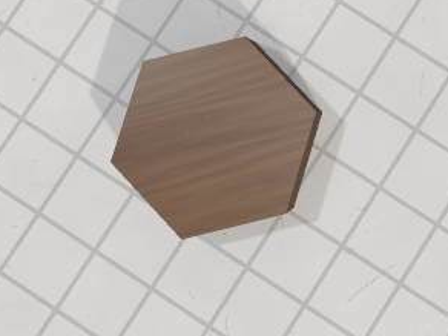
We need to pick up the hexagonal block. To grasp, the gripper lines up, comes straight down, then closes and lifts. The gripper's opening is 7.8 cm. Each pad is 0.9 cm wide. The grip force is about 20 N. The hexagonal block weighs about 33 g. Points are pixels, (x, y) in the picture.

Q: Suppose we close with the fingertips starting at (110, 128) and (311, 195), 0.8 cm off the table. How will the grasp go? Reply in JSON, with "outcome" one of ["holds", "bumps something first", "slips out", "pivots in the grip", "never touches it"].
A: {"outcome": "holds"}
